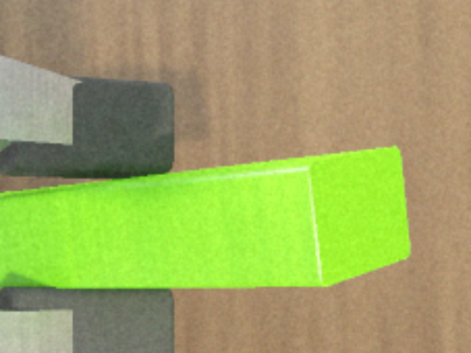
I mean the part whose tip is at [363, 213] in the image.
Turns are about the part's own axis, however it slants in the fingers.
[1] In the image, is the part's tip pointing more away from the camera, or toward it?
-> toward
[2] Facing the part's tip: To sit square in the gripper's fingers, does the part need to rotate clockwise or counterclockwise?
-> clockwise
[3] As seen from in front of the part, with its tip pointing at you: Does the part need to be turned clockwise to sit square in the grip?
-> yes
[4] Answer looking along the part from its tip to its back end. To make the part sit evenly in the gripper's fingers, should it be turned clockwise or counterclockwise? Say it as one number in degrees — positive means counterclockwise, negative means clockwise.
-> -11
